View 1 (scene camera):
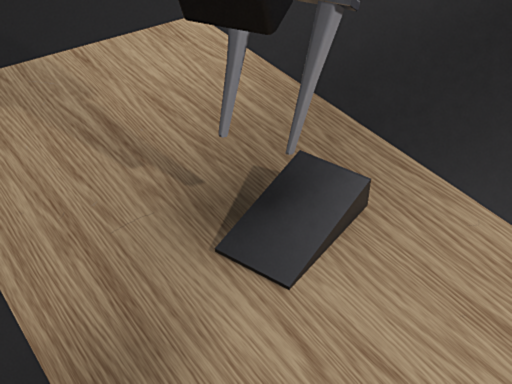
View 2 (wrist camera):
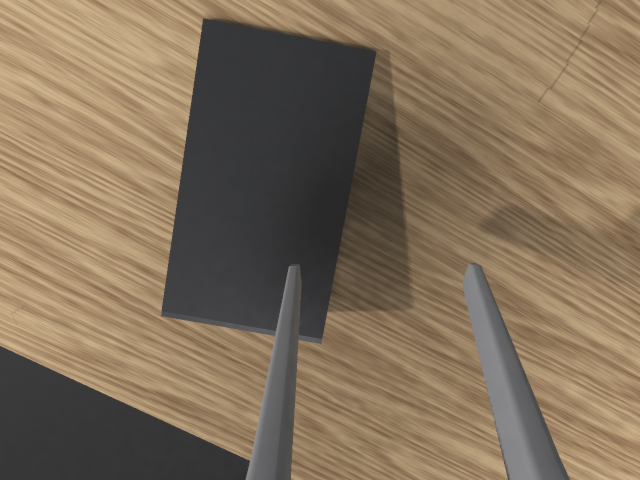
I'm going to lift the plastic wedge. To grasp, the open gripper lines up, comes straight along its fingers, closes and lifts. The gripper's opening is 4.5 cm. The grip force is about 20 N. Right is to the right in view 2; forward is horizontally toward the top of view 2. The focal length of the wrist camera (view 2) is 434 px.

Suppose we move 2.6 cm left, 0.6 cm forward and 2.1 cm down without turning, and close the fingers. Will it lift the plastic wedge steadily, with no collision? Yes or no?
No
